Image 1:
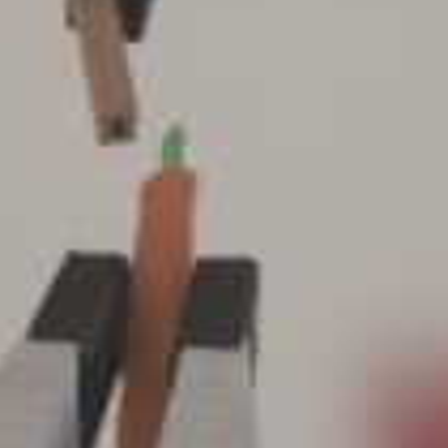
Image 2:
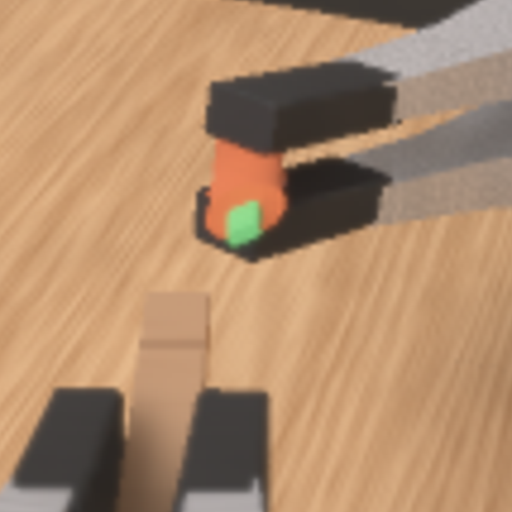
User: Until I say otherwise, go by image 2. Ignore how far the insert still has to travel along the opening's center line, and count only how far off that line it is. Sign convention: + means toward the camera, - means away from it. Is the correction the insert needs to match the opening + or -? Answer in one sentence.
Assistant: The correction is -.
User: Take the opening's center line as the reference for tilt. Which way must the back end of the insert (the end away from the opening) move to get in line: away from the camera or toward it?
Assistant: Toward it
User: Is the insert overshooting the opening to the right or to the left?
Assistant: right
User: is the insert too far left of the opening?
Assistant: no
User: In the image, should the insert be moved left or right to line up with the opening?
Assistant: Left
